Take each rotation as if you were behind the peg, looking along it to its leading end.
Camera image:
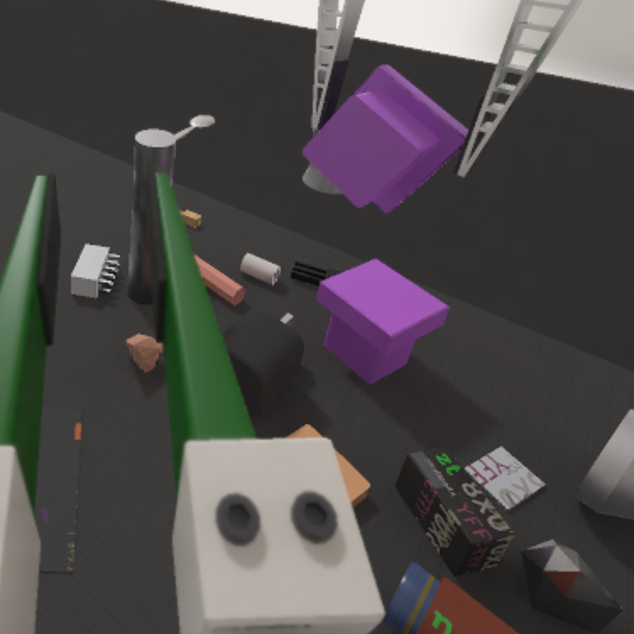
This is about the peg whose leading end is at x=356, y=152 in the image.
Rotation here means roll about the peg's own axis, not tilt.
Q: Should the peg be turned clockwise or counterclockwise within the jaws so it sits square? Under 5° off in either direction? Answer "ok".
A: Clockwise
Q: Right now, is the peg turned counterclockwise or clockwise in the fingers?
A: Counterclockwise
